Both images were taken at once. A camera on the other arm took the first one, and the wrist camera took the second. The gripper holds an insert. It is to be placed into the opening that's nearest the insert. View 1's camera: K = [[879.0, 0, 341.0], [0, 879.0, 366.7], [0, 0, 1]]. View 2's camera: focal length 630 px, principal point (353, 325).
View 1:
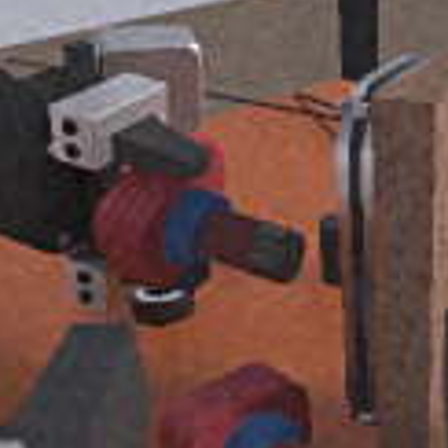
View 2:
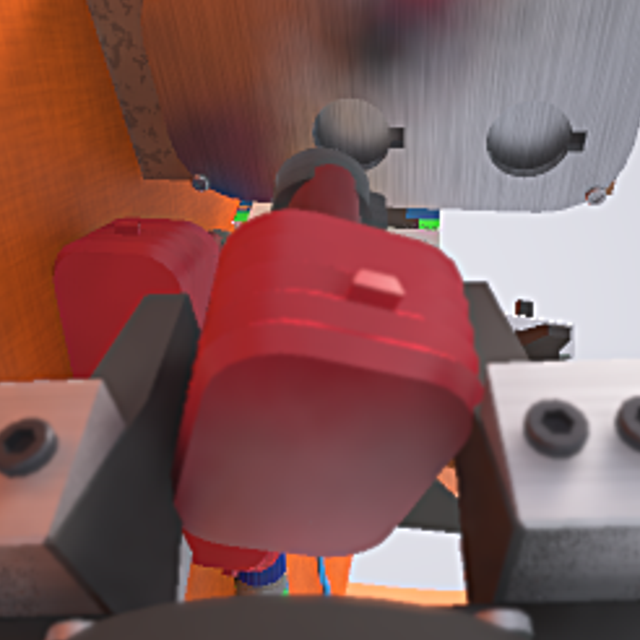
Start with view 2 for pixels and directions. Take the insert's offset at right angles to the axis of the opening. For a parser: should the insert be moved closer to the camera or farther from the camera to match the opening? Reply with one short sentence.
It should be moved farther from the camera.
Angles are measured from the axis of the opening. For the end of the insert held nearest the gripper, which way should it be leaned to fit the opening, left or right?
left
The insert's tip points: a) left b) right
a
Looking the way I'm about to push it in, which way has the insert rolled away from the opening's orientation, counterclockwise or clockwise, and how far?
Clockwise, 22°.
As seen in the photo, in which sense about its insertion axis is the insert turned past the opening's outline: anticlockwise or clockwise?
clockwise
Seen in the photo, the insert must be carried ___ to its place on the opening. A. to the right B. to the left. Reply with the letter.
A
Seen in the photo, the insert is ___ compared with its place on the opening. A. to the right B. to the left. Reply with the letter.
B
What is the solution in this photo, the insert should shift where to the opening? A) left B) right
B
